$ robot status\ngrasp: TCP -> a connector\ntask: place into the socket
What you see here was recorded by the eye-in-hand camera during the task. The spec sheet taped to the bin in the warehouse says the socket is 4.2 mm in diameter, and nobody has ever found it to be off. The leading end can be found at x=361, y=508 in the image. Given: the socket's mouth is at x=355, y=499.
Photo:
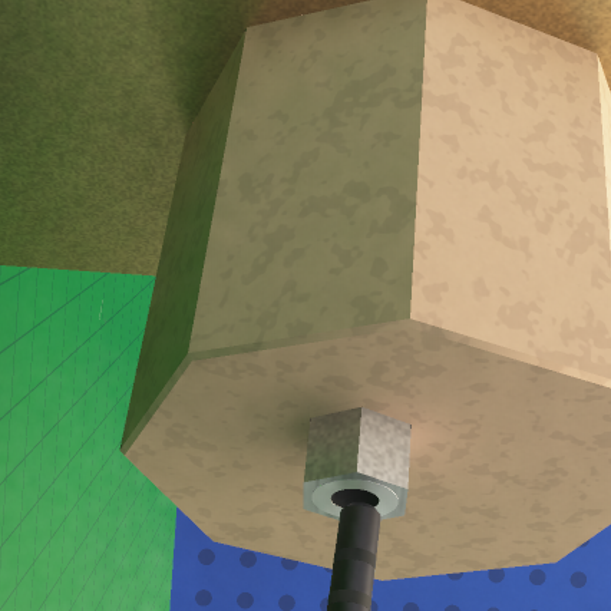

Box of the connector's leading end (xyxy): [347, 502, 375, 515]
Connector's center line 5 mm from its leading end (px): x=354, y=565
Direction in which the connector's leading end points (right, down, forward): [0.08, -0.74, 0.67]
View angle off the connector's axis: 65.5°
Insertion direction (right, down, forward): [0.03, -0.74, 0.67]
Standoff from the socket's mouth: 1.6 mm
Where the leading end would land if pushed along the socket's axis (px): x=362, y=490
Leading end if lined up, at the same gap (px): x=353, y=517
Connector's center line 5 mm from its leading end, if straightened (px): x=357, y=565

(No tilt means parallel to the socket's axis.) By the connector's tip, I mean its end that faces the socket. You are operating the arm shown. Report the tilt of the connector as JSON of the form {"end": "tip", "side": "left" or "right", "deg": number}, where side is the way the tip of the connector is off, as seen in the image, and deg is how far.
{"end": "tip", "side": "right", "deg": 2.8}

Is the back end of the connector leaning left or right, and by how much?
Left, 2.8°

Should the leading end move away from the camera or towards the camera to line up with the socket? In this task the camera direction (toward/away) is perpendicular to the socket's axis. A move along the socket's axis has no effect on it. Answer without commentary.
Away

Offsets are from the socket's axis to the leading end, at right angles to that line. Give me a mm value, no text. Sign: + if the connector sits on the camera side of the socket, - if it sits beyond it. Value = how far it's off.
1.7

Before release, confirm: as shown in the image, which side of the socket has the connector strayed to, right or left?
Right
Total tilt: 2.8°
